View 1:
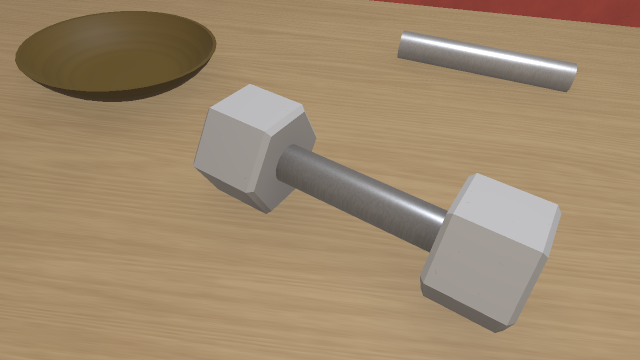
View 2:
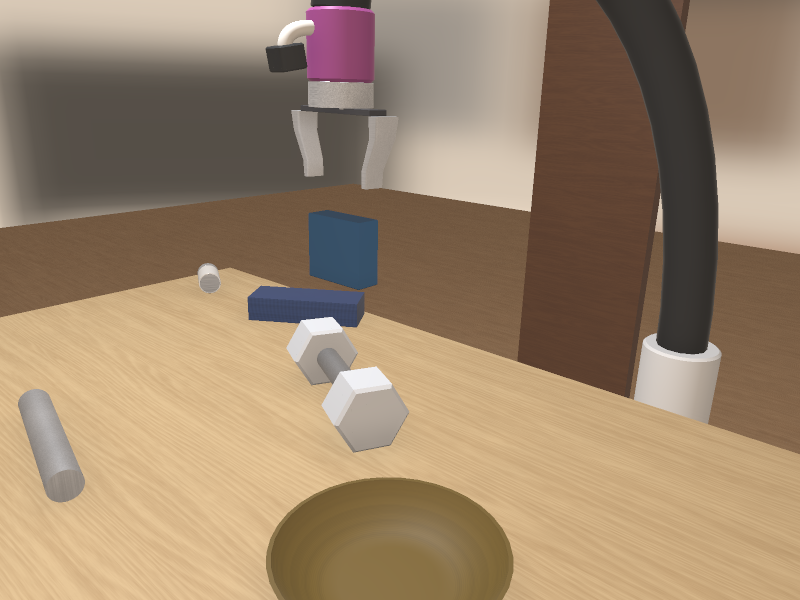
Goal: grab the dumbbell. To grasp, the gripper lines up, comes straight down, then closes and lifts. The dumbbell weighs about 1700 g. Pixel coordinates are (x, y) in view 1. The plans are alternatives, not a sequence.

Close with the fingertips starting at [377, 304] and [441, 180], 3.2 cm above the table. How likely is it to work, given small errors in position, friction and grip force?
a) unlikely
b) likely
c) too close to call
c

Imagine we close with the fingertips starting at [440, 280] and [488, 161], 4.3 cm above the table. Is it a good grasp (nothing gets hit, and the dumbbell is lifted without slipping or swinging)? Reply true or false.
false

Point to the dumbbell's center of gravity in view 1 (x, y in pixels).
[359, 195]
